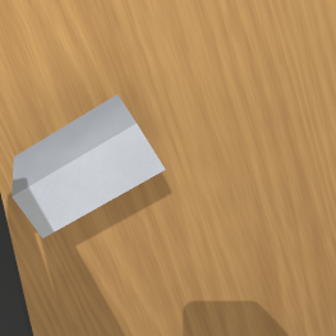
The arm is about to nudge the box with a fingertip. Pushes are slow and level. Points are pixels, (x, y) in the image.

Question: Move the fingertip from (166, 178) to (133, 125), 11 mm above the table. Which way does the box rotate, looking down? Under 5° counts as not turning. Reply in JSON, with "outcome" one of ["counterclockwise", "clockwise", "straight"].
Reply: {"outcome": "counterclockwise"}
